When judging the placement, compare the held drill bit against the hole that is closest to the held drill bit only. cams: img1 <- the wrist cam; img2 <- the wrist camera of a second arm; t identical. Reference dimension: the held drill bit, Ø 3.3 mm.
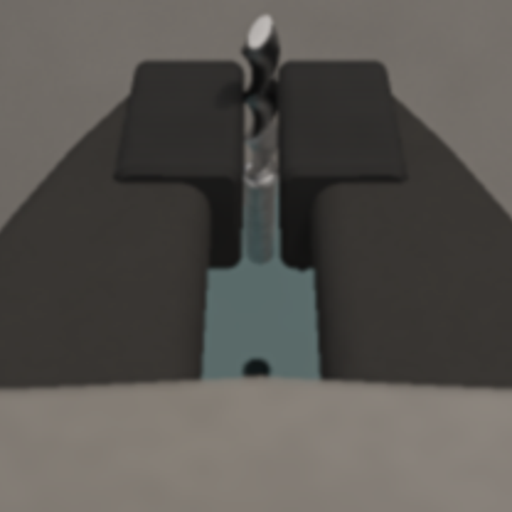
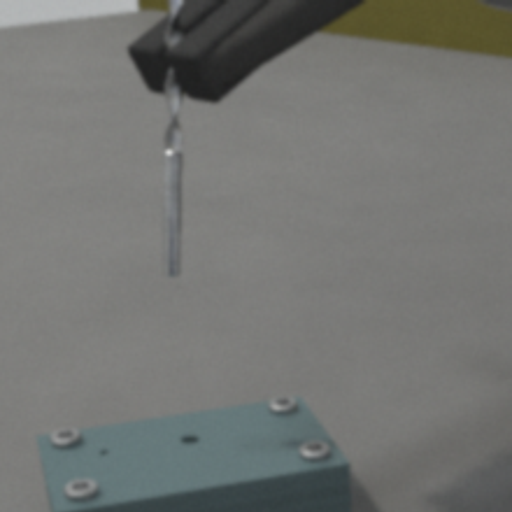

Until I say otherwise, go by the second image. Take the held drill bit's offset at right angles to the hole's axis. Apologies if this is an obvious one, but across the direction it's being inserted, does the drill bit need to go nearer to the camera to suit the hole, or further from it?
nearer
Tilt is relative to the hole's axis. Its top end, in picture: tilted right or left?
right
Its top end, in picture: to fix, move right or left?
left
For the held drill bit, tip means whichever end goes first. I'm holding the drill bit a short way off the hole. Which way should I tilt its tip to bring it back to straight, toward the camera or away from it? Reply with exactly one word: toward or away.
away
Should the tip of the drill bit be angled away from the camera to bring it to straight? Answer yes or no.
yes
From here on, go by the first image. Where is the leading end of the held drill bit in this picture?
(260, 251)
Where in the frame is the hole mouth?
(256, 370)
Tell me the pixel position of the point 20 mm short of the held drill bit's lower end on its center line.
(260, 180)
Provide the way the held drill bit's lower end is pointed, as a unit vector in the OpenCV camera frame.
[0.00, 0.48, 0.88]
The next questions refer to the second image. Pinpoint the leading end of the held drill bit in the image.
(171, 275)
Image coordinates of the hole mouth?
(190, 438)
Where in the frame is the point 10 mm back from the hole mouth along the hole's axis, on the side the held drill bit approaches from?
(185, 393)
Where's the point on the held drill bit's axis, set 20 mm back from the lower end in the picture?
(173, 163)
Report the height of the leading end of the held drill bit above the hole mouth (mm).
33
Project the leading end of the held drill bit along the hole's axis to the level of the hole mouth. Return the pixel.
(188, 434)
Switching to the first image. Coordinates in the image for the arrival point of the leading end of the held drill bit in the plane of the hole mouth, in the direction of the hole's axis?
(271, 377)
